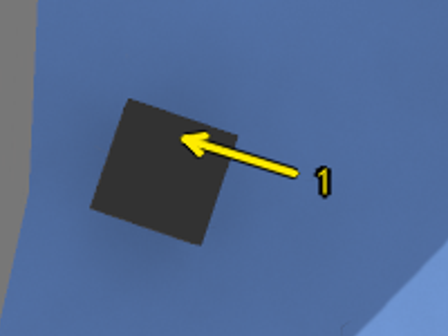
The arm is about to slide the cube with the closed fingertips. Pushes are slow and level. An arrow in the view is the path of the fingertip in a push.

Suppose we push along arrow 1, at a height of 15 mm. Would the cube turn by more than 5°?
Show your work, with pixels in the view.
The push goes from (294, 173) to (185, 139).
In the view, it goes mostly left.
The center of mass is at (161, 173).
The push's line passes above the center of mass.
Pushing left, above the center of mass, turns it counterclockwise.
Answer: Yes.
